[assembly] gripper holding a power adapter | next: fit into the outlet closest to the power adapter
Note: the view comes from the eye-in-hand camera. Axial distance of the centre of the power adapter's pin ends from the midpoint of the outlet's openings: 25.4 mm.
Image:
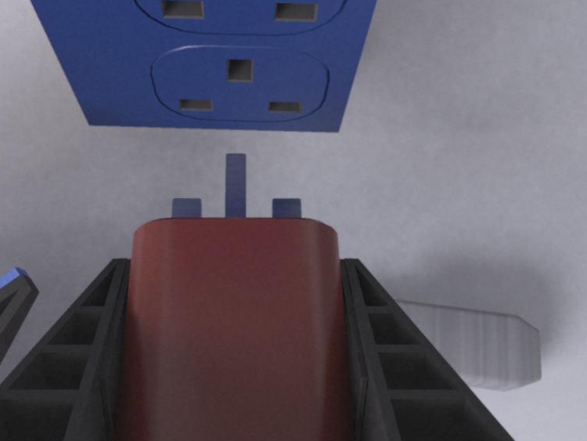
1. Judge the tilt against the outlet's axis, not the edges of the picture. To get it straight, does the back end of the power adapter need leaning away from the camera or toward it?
Away from the camera

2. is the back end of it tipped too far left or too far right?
right
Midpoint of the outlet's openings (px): [240, 87]
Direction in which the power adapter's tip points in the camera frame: [0.00, -0.85, 0.53]

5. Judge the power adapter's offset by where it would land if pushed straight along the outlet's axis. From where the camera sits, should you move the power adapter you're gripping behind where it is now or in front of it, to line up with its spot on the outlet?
Behind

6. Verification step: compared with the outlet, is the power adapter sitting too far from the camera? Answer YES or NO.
NO
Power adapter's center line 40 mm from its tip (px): [235, 374]
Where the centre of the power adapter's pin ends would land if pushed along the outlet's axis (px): [240, 76]
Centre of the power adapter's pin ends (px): [236, 180]
